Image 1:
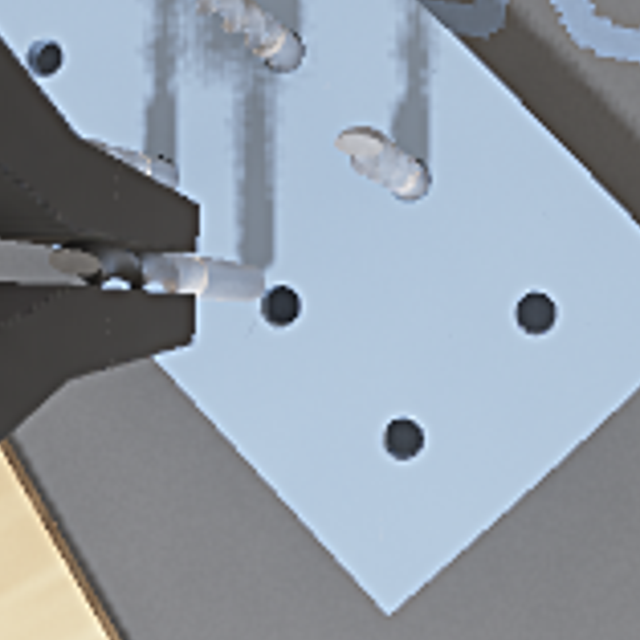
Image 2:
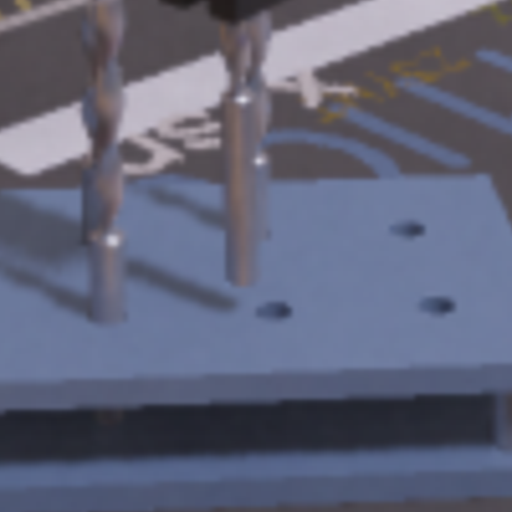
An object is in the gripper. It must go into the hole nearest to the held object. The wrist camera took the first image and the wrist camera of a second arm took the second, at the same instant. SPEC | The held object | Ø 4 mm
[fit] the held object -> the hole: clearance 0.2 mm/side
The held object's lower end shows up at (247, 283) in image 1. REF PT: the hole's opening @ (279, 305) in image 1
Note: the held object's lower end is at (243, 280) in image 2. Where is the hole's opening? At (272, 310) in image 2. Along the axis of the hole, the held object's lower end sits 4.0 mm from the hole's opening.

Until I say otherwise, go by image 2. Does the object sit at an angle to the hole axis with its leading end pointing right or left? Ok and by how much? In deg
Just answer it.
right, 2°

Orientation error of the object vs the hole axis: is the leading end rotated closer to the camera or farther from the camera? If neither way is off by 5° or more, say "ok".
ok

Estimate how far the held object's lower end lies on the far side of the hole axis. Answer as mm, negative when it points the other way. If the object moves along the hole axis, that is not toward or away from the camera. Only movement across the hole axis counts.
-0.7
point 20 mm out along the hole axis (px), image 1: (239, 309)
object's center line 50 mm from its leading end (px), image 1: (83, 263)
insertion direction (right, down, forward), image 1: [0.31, -0.03, 0.95]
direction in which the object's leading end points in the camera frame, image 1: [0.33, 0.00, 0.94]
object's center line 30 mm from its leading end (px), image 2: (234, 38)
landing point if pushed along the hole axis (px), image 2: (242, 312)
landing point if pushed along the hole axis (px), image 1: (255, 283)

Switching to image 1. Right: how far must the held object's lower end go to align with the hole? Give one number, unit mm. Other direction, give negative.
2.6

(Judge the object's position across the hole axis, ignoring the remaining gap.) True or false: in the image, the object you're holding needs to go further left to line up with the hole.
False

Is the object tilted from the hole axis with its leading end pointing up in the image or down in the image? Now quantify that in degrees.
down, 2°

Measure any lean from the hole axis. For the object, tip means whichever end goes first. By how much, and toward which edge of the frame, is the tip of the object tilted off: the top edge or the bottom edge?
2° toward the bottom edge
